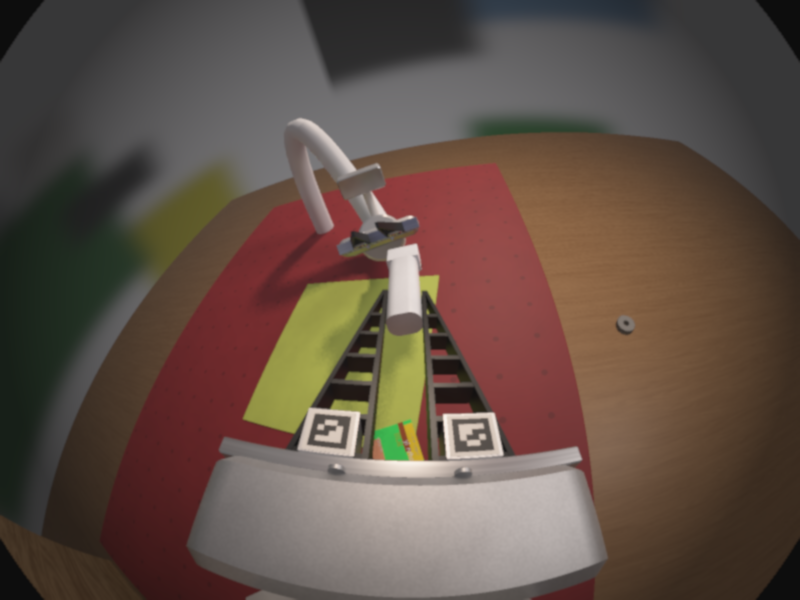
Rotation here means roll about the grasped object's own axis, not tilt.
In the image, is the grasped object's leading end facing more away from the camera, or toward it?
Away

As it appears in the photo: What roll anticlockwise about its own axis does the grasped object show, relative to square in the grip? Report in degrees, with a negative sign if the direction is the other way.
15

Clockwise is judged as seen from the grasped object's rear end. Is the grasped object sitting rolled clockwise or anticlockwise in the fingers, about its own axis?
Anticlockwise

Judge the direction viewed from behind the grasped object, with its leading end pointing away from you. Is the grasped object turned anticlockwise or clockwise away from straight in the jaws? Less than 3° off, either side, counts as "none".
Anticlockwise
